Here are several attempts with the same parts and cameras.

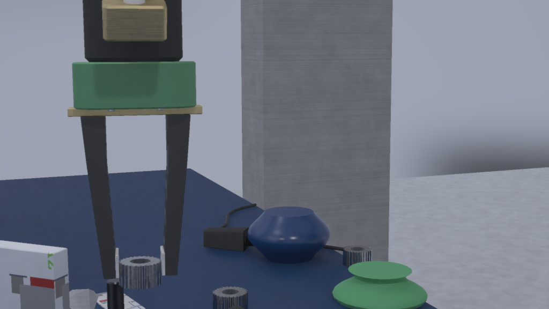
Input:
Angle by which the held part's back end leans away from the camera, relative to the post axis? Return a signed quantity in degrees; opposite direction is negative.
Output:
+1.8

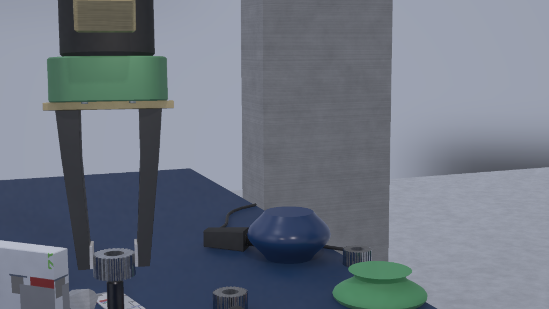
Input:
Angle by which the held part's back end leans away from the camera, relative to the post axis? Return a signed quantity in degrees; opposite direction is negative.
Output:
0.0

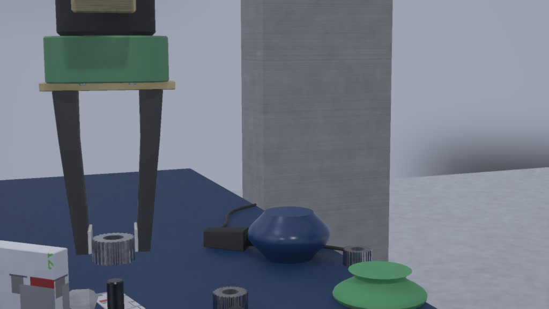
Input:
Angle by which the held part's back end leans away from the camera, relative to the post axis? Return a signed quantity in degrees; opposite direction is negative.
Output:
+0.8

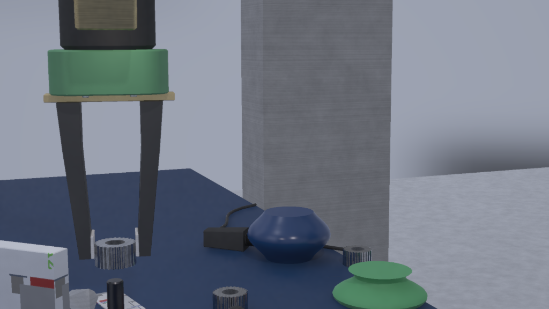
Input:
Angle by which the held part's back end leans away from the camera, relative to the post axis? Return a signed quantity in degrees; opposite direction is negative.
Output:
0.0

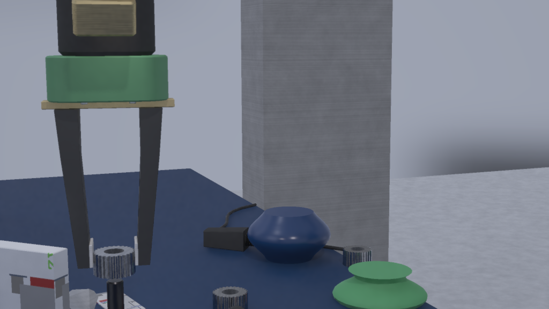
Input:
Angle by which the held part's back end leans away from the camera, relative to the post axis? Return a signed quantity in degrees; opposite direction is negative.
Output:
0.0
